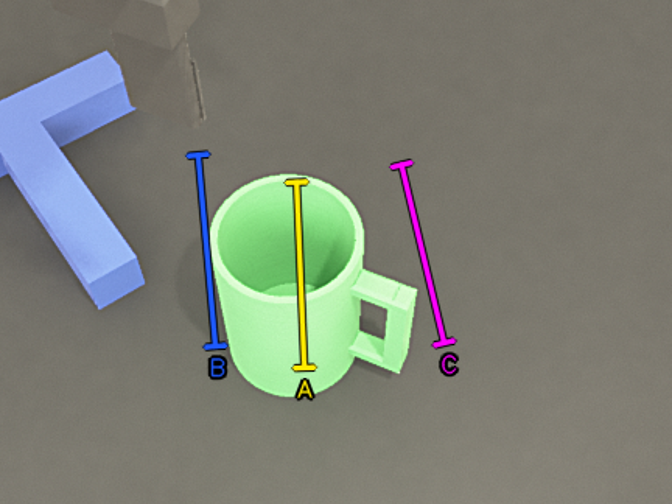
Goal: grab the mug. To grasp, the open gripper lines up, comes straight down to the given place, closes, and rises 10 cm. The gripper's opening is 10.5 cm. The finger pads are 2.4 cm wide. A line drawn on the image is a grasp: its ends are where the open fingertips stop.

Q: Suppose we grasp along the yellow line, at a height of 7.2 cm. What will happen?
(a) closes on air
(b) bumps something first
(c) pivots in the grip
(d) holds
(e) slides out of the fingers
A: d
